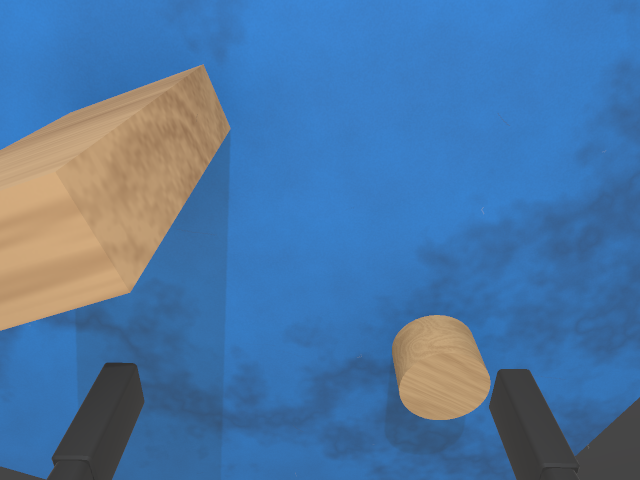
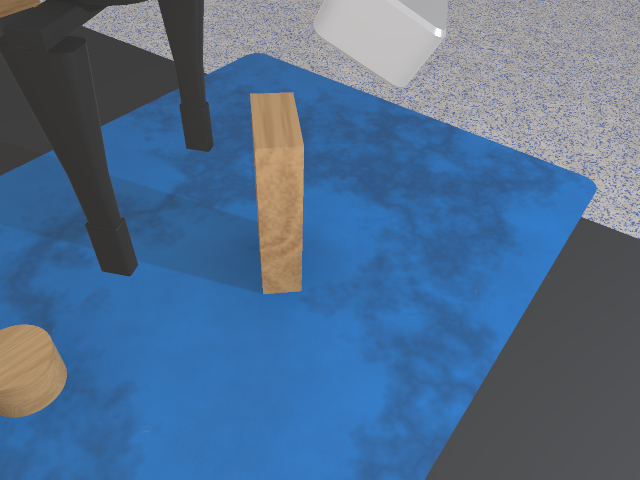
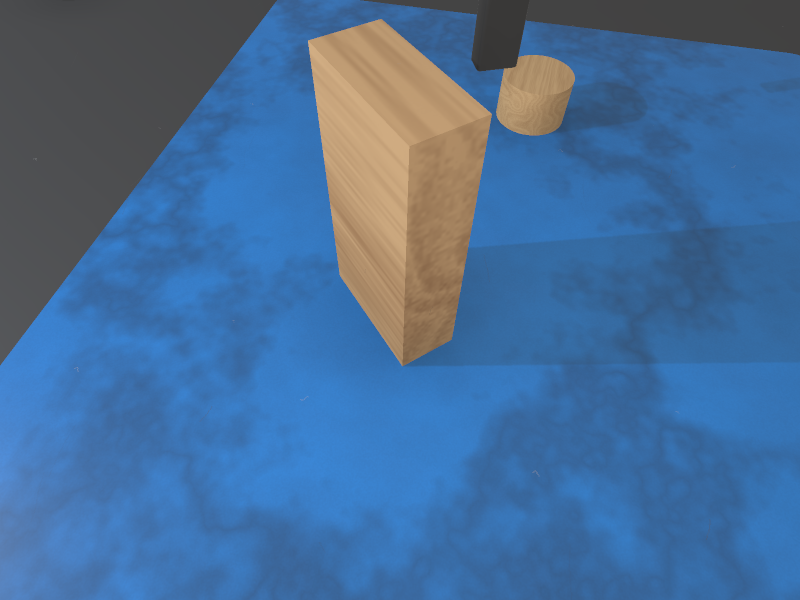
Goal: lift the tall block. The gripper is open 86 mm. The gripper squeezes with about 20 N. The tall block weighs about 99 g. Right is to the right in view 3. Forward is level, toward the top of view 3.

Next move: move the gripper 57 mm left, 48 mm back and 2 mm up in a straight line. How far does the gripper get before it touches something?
About 22 mm
